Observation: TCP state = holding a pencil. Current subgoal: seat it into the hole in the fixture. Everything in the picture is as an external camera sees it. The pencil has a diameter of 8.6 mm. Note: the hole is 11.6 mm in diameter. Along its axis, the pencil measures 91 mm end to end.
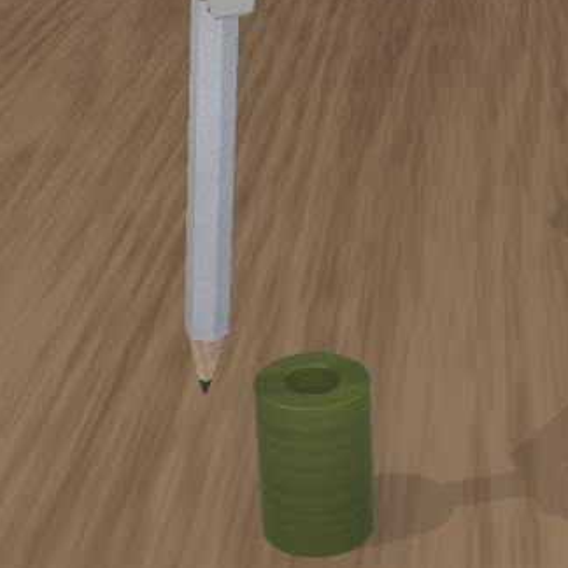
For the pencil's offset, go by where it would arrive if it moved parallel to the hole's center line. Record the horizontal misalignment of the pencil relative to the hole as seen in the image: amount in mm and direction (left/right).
21 mm left
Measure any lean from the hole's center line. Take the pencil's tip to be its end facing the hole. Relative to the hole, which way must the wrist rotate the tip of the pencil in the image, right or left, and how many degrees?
Right, 4.8 degrees
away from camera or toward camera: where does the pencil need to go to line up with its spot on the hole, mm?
away from camera, 3 mm
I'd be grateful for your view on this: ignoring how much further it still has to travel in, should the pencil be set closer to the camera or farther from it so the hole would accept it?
farther
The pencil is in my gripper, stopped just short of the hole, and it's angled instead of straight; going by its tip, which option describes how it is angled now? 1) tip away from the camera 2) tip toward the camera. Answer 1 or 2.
1
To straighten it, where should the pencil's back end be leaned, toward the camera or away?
It should be leaned away from the camera.
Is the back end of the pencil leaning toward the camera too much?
Yes
